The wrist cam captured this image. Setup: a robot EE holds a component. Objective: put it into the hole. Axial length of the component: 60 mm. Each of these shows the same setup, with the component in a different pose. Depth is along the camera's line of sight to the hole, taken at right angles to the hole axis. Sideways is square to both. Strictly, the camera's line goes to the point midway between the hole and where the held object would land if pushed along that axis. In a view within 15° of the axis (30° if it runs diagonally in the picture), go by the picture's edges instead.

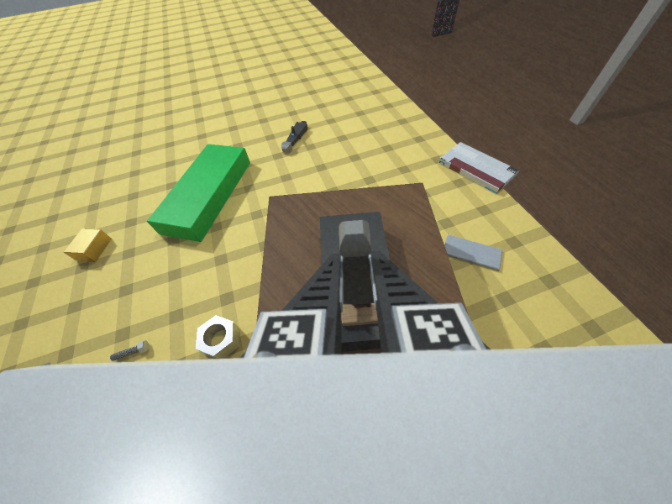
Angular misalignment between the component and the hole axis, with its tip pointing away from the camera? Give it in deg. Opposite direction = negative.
1

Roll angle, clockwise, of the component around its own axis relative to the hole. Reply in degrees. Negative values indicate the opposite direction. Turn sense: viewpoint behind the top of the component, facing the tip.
3

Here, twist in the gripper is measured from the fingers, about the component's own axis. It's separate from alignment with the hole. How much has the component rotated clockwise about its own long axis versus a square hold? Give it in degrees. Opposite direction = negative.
0

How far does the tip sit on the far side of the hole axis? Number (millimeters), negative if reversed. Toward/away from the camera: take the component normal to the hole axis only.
-0.2

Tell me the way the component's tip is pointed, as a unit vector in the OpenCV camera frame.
[0.09, 0.55, 0.83]

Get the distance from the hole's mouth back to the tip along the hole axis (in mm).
0.2

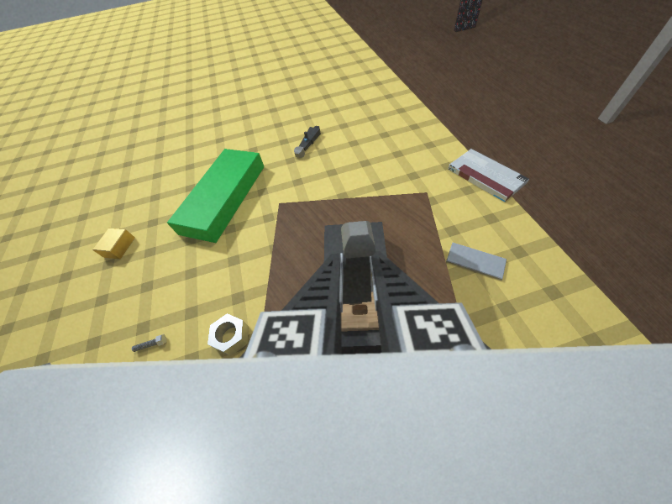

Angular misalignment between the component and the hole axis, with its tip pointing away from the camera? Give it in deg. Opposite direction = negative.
1

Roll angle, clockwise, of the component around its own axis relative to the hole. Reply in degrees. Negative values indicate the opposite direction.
-4

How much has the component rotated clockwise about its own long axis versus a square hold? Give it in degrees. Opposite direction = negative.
-4

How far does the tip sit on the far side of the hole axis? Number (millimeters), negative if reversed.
0.1

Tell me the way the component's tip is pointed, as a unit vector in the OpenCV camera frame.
[0.04, 0.54, 0.84]

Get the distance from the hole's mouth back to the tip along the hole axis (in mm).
11.1

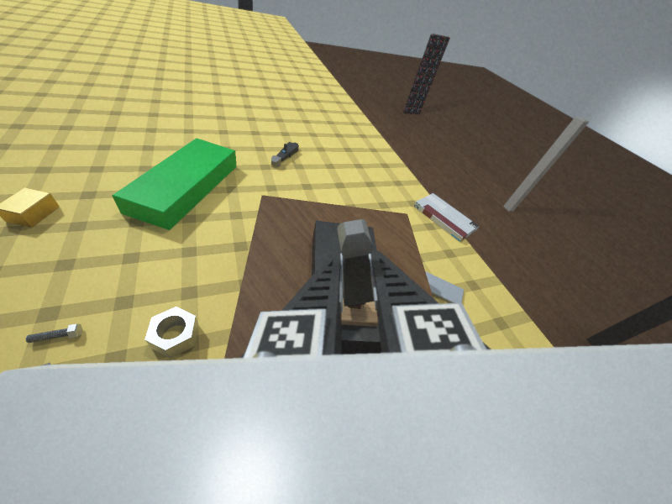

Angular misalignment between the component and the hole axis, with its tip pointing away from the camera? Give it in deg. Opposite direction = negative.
14

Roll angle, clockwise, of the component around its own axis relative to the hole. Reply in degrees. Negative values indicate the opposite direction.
-6

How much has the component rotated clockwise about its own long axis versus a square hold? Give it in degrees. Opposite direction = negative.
-7

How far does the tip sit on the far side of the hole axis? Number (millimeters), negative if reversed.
0.5

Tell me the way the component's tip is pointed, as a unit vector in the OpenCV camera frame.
[0.09, 0.55, 0.83]

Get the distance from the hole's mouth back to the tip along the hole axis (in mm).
1.1

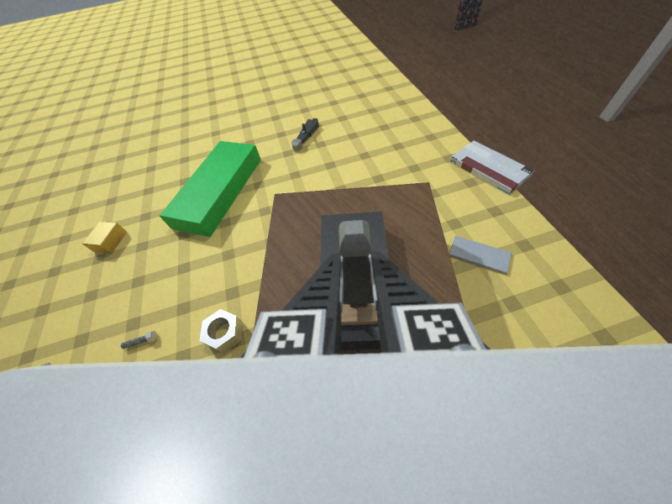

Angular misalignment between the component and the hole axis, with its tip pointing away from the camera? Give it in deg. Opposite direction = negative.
0

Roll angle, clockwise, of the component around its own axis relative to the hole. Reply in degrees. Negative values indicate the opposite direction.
0

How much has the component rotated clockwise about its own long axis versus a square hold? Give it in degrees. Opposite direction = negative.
0

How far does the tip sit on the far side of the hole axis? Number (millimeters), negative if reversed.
0.0

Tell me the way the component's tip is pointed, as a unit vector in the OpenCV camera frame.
[0.09, 0.55, 0.83]

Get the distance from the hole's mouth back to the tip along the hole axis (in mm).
0.1

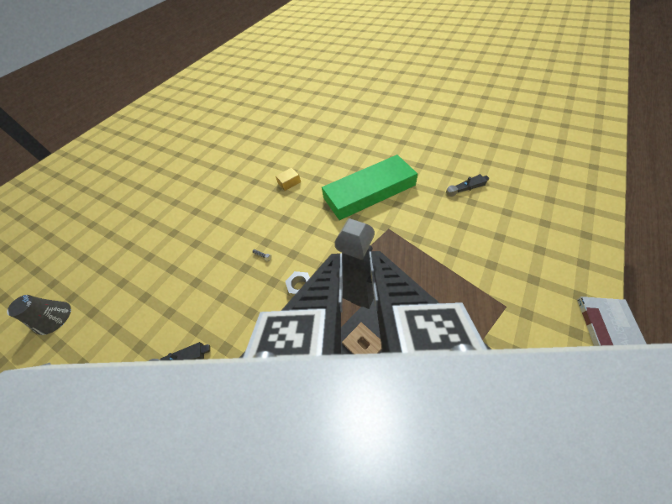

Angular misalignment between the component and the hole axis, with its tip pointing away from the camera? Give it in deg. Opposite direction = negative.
0

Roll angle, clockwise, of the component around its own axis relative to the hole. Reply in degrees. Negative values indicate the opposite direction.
-19

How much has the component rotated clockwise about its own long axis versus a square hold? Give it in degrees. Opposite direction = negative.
27

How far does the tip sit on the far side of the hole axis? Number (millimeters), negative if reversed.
1.7

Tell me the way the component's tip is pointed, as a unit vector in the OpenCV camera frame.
[0.09, 0.55, 0.83]

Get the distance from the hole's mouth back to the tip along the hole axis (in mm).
66.2

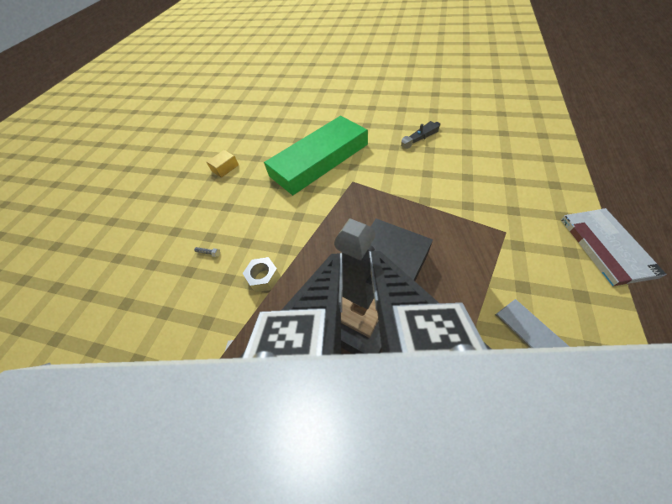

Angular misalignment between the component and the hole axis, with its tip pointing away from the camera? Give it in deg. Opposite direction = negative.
0

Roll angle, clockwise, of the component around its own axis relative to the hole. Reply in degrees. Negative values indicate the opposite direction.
0

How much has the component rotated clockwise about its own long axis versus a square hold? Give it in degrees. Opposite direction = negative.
31

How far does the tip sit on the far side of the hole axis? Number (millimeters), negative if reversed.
0.1

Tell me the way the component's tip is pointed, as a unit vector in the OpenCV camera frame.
[0.09, 0.55, 0.83]

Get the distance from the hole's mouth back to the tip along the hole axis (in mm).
8.5

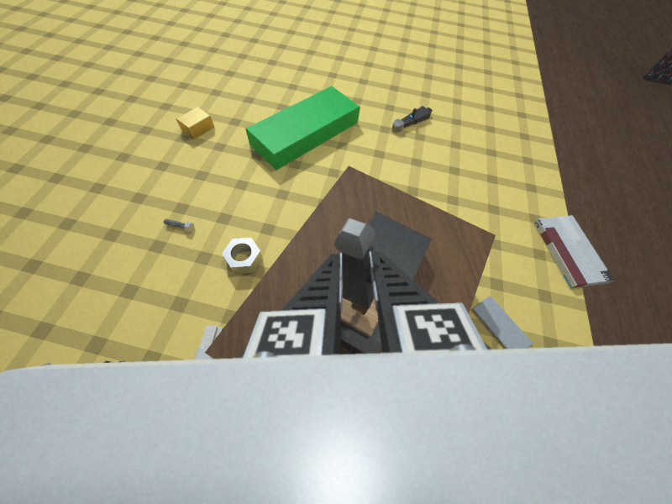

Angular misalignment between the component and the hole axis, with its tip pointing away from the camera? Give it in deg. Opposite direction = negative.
-1

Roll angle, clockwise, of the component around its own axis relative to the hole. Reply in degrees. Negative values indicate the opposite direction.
-3

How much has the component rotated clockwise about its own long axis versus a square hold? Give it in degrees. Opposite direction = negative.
28

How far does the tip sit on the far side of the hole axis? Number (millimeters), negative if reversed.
0.2

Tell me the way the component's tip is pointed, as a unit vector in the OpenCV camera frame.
[0.09, 0.55, 0.83]

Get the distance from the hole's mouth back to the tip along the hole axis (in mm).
5.5

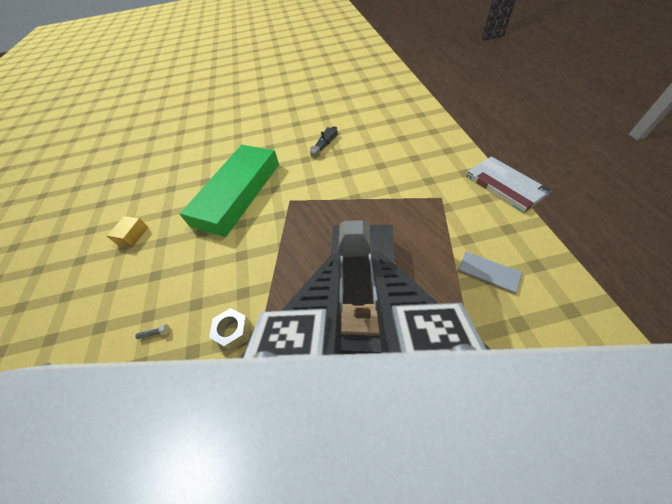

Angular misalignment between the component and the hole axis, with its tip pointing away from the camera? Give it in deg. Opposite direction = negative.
1

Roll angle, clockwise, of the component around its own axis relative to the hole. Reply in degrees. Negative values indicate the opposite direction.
-2

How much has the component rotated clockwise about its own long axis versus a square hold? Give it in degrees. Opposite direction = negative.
3

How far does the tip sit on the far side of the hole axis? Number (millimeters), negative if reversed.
2.9

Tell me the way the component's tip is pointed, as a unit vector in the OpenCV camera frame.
[0.09, 0.55, 0.83]

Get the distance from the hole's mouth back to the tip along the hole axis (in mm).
7.3
